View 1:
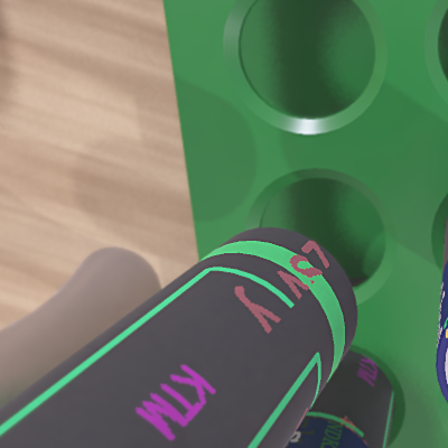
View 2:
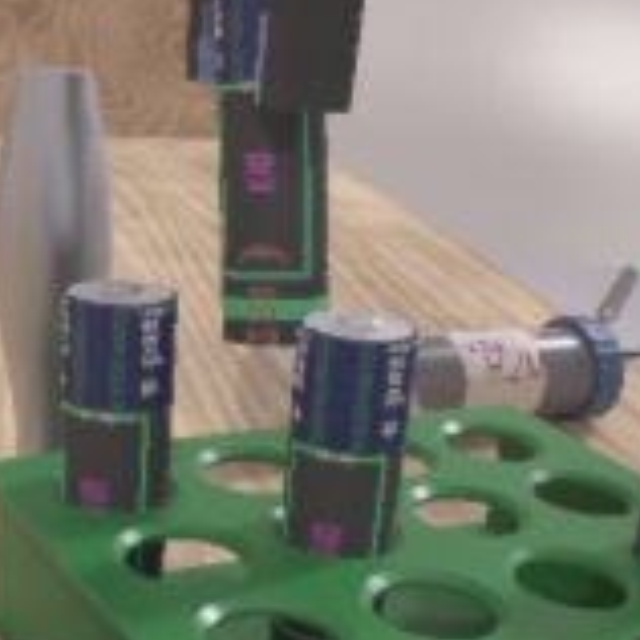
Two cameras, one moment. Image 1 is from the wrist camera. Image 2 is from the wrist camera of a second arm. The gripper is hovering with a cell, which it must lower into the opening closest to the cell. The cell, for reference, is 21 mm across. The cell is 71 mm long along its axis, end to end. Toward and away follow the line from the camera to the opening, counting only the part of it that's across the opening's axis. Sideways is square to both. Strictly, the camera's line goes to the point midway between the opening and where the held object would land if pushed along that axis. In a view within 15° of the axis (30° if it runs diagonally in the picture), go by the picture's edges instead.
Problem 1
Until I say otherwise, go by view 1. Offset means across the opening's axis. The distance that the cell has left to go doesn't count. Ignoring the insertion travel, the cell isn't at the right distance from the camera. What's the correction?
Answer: Move it farther from the camera.

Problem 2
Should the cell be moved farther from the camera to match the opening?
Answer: Yes

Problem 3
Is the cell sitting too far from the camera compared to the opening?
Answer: No

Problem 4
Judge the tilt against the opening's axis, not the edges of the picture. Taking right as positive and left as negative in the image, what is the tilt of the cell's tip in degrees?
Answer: 8.7°

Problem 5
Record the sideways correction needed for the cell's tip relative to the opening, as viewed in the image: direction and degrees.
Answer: Left, 8.7°
